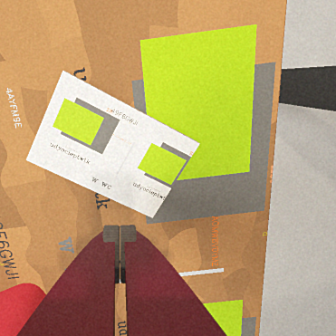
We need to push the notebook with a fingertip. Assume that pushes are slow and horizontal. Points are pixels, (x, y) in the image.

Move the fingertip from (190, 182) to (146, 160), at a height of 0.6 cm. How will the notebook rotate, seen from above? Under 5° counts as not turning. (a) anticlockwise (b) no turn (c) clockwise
b
